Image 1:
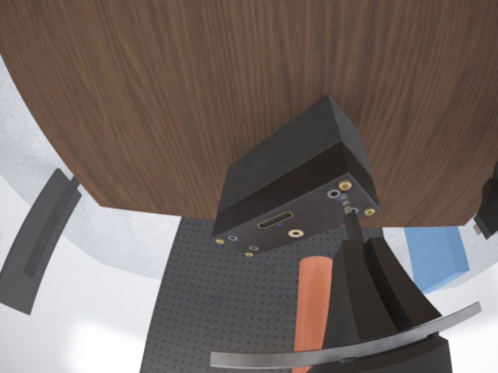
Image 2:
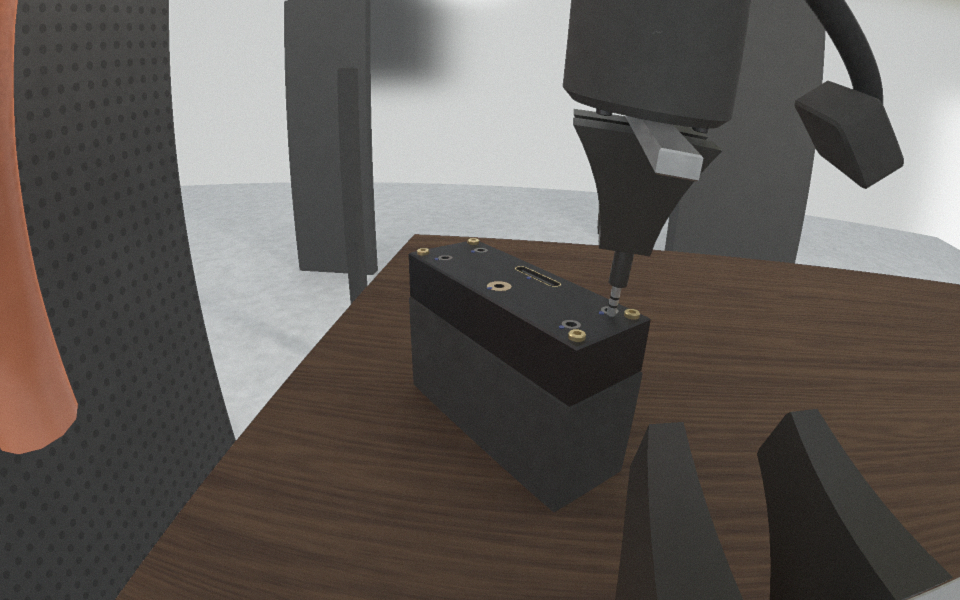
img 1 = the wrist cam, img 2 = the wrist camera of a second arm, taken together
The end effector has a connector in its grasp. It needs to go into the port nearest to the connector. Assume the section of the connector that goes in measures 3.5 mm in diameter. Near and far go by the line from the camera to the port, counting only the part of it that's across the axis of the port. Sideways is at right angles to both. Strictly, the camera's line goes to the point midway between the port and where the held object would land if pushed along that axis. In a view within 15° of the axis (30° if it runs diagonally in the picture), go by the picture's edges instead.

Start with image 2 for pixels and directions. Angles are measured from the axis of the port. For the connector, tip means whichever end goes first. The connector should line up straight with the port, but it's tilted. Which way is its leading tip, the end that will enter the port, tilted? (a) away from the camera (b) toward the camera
a
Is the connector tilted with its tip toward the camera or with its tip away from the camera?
It's tilted 6° with its tip away from the camera.
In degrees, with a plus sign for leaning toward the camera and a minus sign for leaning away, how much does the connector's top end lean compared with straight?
+6°
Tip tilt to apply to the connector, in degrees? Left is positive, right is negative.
-5°
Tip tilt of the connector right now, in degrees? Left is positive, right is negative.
+5°
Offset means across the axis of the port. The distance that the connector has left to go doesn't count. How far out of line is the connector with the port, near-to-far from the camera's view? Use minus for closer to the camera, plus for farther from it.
-5.0 mm
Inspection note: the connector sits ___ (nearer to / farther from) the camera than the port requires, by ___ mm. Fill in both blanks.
Nearer to, 5.0 mm
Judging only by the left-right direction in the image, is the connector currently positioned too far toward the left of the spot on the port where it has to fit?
No
